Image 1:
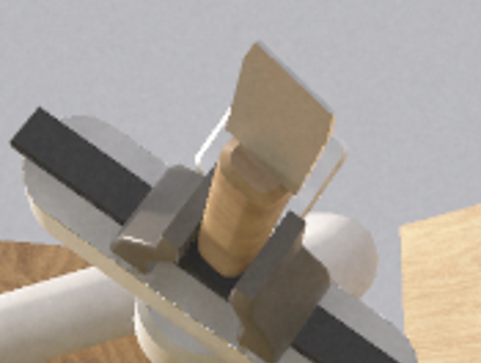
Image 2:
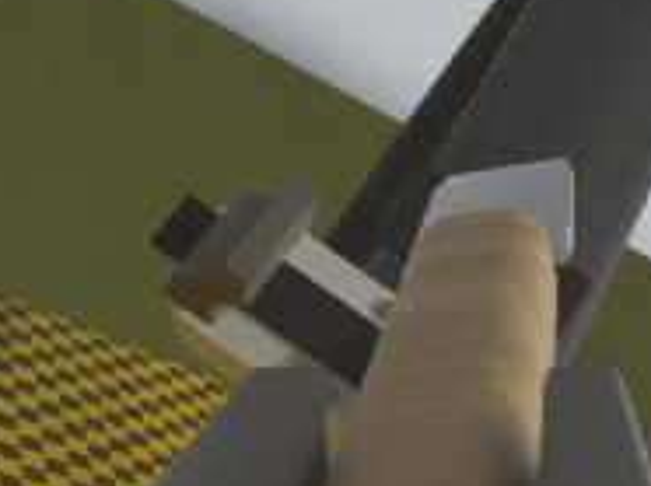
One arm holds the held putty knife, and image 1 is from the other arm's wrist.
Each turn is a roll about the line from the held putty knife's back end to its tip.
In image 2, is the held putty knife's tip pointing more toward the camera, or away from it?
Away
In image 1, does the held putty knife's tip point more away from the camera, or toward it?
Toward
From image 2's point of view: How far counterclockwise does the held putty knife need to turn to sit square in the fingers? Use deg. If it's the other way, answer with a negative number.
-9.2
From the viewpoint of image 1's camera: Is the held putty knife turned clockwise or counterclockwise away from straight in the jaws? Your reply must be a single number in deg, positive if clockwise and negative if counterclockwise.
9.2
